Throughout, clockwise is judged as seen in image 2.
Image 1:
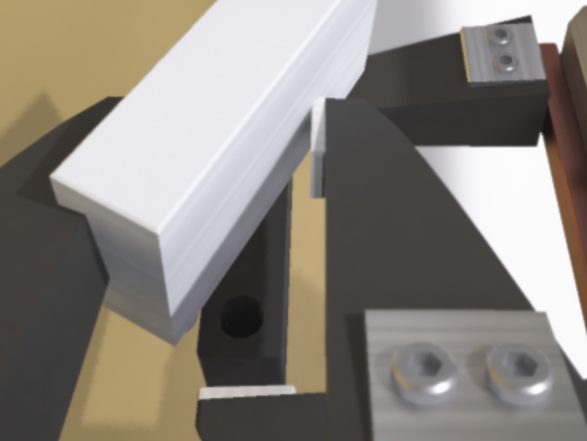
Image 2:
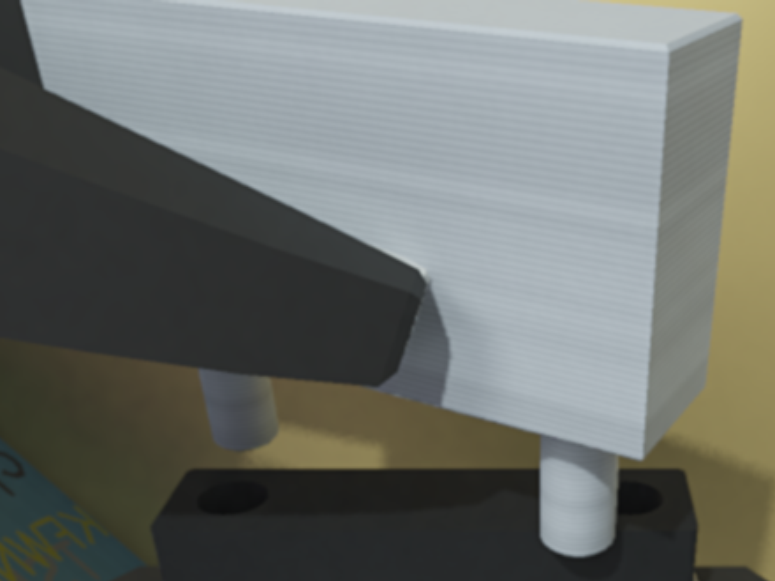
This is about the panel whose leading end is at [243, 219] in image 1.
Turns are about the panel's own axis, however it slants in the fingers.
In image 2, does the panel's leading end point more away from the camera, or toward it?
Away
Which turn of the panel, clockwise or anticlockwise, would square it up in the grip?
Anticlockwise
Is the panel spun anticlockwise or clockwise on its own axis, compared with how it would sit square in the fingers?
Clockwise
